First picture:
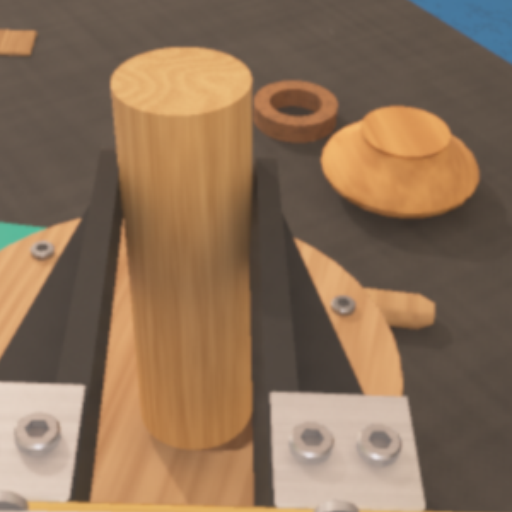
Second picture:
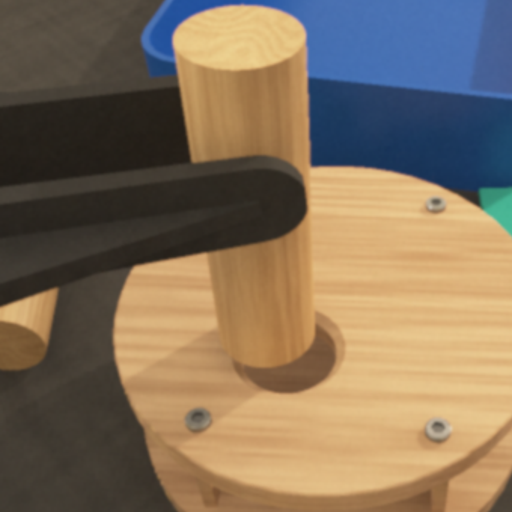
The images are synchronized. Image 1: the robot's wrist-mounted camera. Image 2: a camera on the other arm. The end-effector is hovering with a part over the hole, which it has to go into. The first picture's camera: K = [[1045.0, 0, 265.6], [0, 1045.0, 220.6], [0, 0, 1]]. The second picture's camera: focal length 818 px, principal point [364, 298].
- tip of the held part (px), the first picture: [196, 407]
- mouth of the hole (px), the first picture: [216, 401]
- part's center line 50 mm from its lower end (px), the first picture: [186, 193]
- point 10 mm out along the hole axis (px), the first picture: [217, 365]
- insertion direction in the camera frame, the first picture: [-0.05, 0.78, 0.62]
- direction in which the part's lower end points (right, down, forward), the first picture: [-0.01, 0.81, 0.59]
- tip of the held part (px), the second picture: [267, 330]
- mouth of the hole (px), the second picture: [288, 349]
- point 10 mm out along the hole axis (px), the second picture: [285, 320]
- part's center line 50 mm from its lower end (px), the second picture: [249, 144]
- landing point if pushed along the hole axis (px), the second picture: [268, 338]
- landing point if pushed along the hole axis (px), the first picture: [196, 416]
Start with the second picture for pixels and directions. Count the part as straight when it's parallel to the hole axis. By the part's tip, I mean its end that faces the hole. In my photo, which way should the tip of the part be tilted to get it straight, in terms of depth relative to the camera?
Away from the camera
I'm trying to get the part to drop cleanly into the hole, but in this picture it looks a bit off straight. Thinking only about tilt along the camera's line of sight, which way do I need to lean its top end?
Toward the camera
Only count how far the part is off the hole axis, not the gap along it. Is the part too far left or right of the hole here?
left
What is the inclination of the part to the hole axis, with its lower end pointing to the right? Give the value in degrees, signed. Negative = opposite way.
-2
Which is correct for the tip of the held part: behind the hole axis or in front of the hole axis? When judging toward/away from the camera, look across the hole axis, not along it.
behind
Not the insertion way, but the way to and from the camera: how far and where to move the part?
3.8 mm closer to the camera
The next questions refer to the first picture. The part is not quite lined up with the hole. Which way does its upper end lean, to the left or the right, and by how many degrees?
To the left, 2°
